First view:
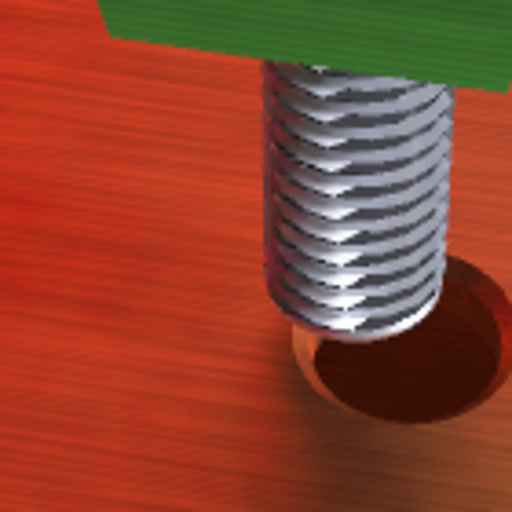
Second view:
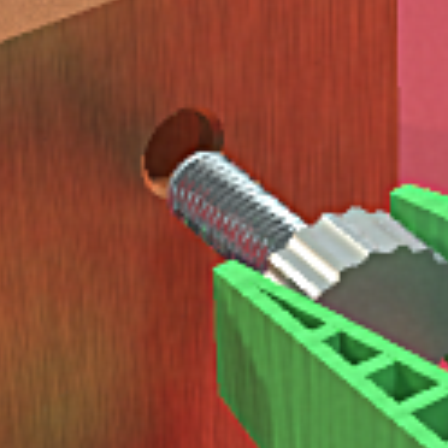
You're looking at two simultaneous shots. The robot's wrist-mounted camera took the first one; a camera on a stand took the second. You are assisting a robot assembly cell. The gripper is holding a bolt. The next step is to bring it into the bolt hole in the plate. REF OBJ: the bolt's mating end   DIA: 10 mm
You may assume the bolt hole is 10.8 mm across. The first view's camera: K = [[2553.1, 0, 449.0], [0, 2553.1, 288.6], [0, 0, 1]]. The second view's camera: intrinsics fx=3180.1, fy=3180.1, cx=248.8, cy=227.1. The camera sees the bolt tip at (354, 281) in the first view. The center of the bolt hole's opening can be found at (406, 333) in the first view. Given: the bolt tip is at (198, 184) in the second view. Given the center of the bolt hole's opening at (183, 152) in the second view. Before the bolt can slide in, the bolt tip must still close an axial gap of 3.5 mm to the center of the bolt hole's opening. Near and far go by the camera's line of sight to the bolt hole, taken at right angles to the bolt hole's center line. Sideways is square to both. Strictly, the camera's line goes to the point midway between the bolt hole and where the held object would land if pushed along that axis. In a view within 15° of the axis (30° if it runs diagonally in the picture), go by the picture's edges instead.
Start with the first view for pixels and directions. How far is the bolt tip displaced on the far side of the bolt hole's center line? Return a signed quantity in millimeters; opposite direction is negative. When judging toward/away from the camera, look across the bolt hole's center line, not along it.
+1
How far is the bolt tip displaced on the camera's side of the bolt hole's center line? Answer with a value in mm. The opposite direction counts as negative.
-1
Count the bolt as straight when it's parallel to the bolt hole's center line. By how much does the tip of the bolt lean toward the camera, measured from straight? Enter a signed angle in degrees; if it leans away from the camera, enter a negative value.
5°
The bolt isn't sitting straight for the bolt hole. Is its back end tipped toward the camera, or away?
Away
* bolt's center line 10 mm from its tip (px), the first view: (357, 145)
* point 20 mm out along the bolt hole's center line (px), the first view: (413, 81)
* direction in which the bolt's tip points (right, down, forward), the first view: [-0.04, 0.71, 0.71]
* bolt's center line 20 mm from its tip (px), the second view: (283, 256)
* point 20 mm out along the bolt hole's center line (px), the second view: (279, 217)
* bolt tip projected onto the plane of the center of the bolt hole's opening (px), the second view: (182, 173)
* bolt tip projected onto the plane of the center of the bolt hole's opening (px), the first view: (354, 321)
